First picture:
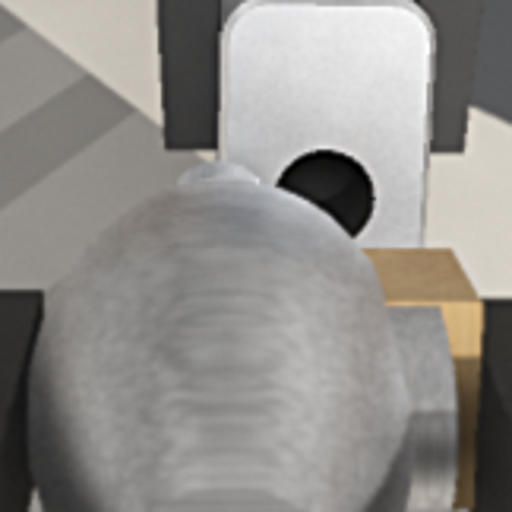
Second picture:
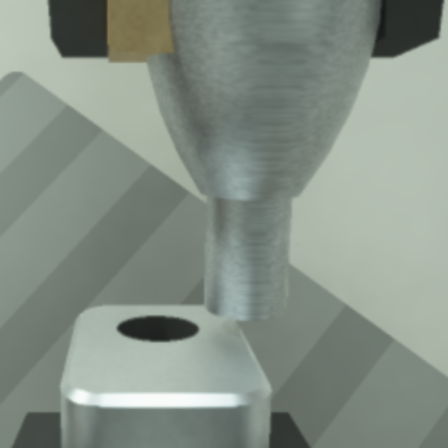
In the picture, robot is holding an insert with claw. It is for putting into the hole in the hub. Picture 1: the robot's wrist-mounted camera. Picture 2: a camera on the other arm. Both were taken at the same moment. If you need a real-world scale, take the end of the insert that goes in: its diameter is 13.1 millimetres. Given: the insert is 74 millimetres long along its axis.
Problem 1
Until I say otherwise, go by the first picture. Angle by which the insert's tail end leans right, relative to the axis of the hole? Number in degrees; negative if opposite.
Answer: 0

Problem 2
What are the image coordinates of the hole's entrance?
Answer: [324, 199]

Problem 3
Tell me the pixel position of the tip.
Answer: [217, 208]

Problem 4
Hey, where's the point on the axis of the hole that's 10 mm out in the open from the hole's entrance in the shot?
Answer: [332, 225]

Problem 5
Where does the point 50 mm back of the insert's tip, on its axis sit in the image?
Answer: [223, 403]

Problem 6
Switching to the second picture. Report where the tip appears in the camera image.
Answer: [244, 308]

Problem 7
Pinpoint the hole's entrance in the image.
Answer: [157, 328]

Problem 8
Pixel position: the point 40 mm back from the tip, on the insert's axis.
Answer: [255, 50]

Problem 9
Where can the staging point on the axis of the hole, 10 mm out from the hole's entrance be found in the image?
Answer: [158, 268]

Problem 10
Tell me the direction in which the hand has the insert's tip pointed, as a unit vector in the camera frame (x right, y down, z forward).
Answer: [0.00, 0.97, 0.22]

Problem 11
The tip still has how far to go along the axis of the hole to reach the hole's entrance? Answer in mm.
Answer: 3 mm

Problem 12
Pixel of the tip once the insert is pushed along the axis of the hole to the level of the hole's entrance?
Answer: [243, 327]

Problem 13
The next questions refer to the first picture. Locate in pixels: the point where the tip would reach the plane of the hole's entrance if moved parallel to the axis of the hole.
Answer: [217, 200]
